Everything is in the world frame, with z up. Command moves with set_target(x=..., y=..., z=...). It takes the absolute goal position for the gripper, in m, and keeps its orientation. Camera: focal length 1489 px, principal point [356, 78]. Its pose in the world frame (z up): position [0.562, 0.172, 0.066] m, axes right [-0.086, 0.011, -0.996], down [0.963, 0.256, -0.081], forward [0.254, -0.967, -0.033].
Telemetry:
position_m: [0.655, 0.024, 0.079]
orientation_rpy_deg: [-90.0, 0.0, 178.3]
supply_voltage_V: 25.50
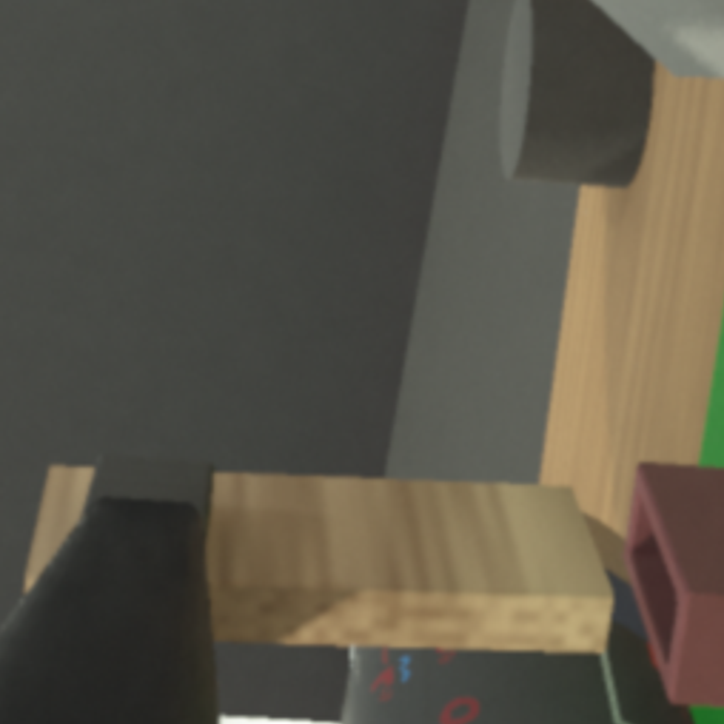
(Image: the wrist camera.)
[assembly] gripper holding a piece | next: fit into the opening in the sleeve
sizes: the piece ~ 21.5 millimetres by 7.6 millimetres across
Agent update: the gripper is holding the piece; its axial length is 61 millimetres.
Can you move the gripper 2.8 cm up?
set_target(x=0.655, y=0.024, z=0.107)
